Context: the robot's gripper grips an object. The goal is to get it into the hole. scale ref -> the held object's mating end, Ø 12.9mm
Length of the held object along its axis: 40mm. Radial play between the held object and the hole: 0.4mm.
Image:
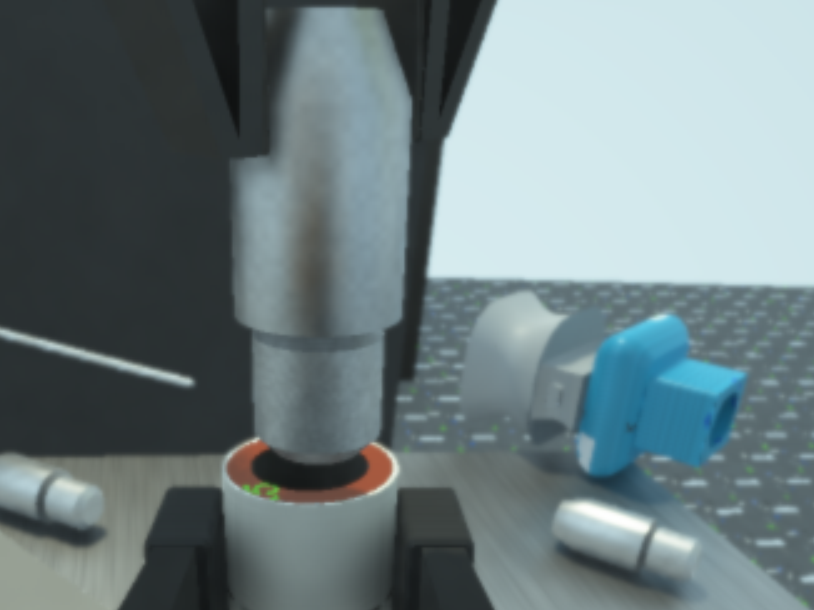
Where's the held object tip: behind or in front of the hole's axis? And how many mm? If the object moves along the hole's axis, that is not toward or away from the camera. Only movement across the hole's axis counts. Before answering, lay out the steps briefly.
Tip at (317,446), hole at (309,465)
Gap along the axis ≈ 6.0 mm
Pushed straight in, it lands at (317,498)
Its miss has a component of 32.9 px toward the viewer
Scale that way ≈ 3.97 px/mm
Offset = 32.9 / 3.97 = 8.3 mm
Answer: in front, 8.3 mm
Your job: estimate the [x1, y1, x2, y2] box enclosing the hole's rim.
[250, 441, 368, 491]
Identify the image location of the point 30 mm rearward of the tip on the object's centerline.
(319,136)
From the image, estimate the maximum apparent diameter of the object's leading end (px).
86 px
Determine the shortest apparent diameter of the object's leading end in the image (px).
34 px
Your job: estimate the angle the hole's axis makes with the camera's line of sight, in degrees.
65°
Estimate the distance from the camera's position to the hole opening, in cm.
10.3 cm
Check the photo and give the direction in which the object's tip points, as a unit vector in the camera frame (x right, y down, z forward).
[0.00, 0.90, 0.43]
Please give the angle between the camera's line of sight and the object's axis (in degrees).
67°
